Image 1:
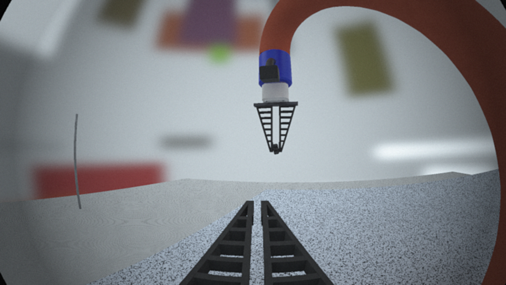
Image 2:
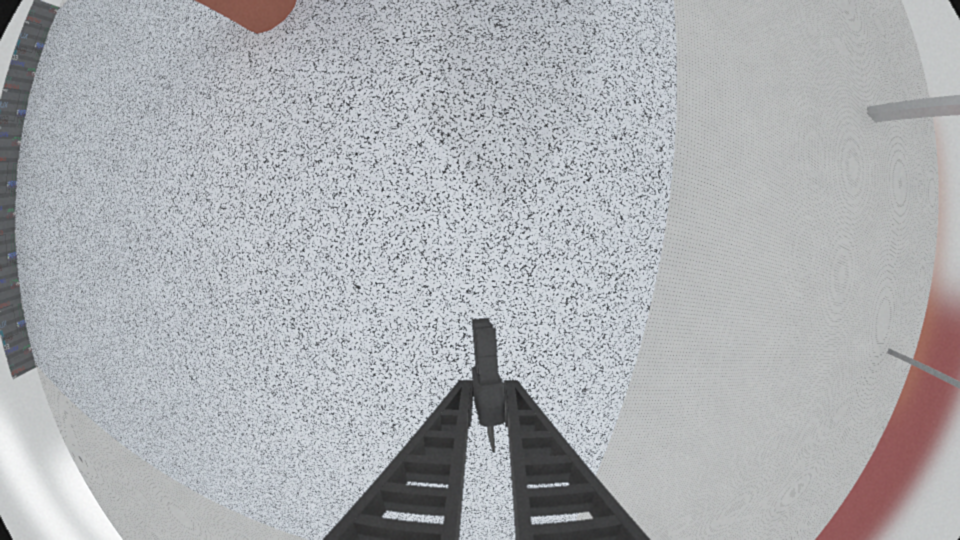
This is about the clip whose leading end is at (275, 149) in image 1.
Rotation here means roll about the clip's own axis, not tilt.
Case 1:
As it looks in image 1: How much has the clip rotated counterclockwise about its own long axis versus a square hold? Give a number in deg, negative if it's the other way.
+9
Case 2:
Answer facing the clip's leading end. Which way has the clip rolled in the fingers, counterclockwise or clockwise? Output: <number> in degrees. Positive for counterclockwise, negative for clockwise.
+9
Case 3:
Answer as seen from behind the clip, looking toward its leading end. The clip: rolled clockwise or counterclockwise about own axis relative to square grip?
Clockwise
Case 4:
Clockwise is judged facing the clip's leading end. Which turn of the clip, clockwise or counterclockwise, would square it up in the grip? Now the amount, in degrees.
Clockwise, 9°
